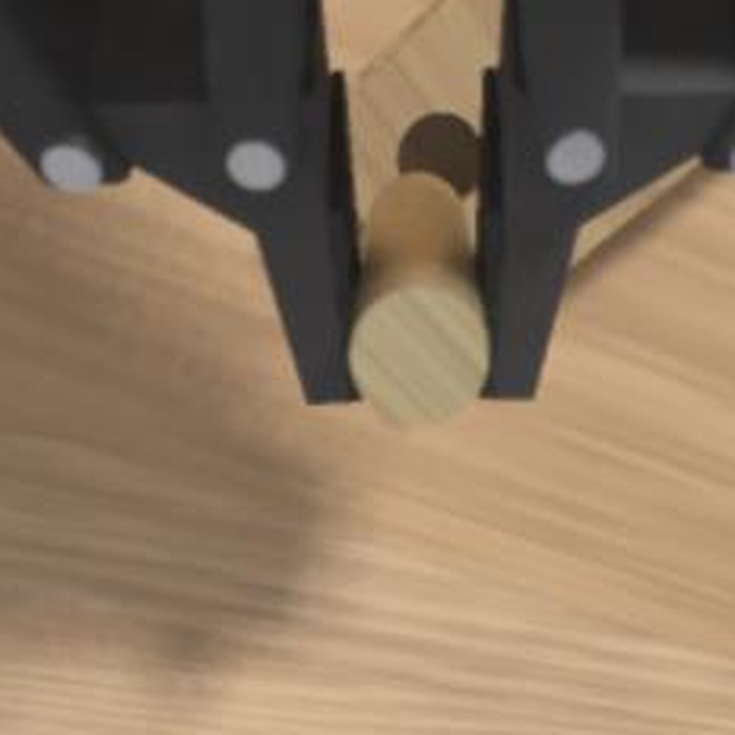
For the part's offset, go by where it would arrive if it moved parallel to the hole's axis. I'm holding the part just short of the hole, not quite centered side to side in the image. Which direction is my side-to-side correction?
Rightward.

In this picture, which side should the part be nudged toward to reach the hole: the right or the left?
It should be nudged toward the right.

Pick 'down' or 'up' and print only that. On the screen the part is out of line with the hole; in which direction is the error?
down

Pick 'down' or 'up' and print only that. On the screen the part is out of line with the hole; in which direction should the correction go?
up

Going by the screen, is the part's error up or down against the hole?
The error is down on the screen.
